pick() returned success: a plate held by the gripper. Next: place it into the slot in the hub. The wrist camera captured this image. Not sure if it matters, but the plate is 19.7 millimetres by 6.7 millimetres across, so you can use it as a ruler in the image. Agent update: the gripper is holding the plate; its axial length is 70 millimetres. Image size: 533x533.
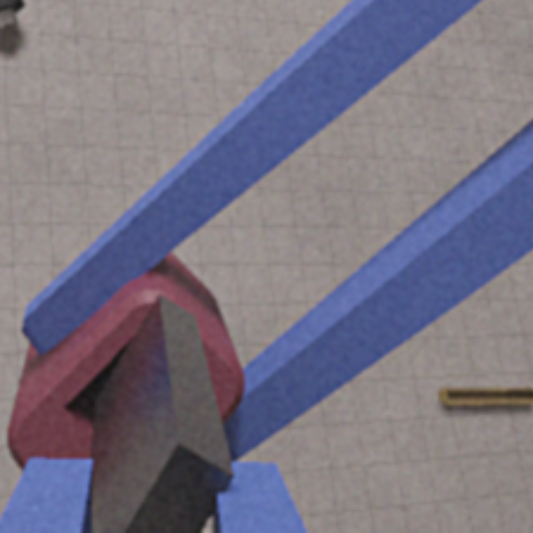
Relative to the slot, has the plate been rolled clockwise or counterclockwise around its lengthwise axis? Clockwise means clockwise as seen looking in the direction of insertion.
counterclockwise

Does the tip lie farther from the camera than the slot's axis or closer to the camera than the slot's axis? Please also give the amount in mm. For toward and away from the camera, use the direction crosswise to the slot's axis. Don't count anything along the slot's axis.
2.8 mm closer

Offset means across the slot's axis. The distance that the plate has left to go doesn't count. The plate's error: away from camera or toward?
Toward the camera.
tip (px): [145, 358]
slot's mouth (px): [125, 377]
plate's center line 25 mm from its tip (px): [147, 406]
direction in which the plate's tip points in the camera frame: [-0.03, 0.06, 1.00]
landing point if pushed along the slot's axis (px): [145, 357]
